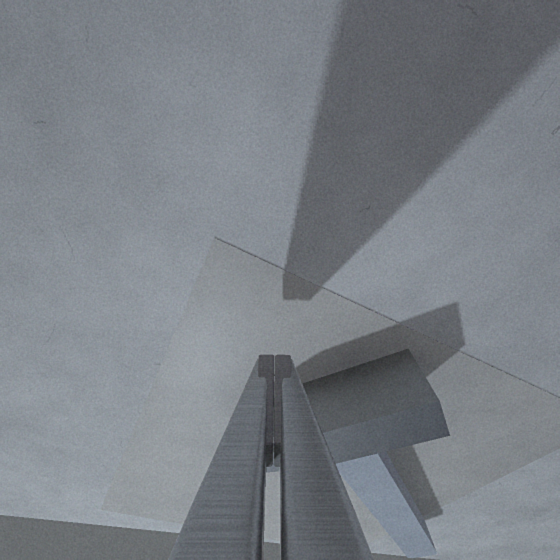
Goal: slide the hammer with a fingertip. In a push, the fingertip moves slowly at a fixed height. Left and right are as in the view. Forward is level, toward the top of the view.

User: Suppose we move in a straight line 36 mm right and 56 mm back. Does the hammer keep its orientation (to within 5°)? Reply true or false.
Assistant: true
